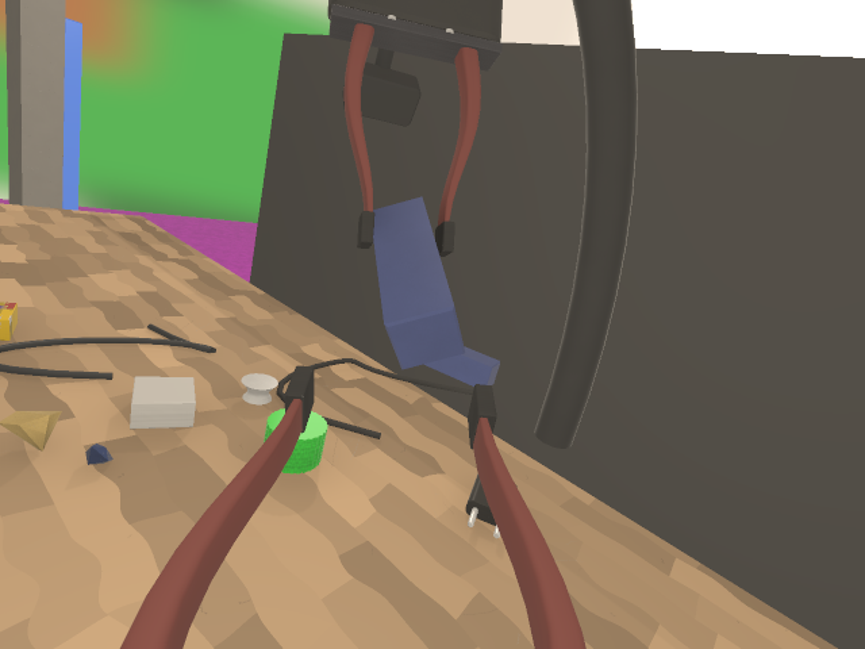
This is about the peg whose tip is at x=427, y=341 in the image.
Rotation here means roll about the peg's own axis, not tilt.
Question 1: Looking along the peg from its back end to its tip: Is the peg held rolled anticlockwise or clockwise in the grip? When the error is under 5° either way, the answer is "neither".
Clockwise
